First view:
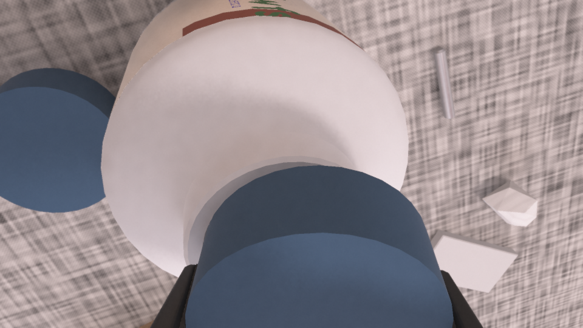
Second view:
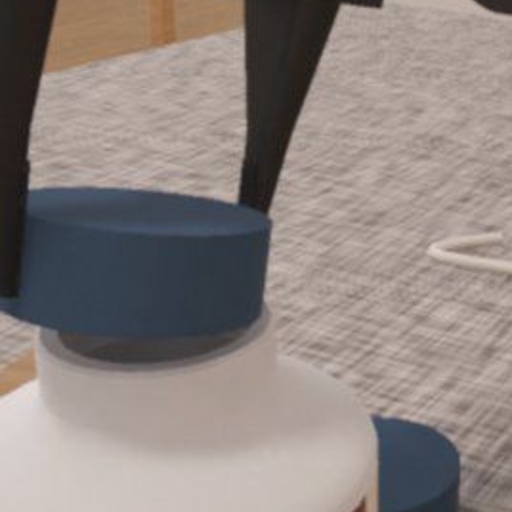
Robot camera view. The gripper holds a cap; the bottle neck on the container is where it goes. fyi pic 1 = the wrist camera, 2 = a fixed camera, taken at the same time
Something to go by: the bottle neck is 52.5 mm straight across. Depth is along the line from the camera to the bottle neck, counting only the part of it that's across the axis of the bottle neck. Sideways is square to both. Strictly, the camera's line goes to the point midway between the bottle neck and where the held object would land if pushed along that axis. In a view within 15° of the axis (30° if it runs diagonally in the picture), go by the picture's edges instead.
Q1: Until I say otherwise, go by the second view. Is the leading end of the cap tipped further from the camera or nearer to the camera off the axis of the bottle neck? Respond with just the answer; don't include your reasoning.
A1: Nearer

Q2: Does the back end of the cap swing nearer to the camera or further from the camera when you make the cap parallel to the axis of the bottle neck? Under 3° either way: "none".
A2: Nearer

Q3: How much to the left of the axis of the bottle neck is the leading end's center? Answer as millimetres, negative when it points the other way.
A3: +5

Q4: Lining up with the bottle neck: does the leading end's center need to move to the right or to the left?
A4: Right

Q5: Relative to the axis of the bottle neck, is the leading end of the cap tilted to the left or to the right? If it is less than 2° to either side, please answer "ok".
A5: Left

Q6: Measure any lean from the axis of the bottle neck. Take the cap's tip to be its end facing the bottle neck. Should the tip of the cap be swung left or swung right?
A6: It should be swung right.

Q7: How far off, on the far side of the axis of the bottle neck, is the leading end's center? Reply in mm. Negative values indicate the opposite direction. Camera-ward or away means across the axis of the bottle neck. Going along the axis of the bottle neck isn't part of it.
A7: -4

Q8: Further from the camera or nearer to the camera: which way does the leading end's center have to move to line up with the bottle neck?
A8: Further
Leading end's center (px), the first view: [315, 257]
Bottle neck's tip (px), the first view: [285, 244]
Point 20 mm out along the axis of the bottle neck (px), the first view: [302, 302]
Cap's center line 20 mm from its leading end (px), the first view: [317, 323]
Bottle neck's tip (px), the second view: [159, 320]
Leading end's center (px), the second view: [133, 304]
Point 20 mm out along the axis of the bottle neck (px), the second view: [154, 241]
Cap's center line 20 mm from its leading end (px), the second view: [142, 218]
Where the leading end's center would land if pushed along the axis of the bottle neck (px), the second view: [135, 330]
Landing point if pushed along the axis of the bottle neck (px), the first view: [309, 240]
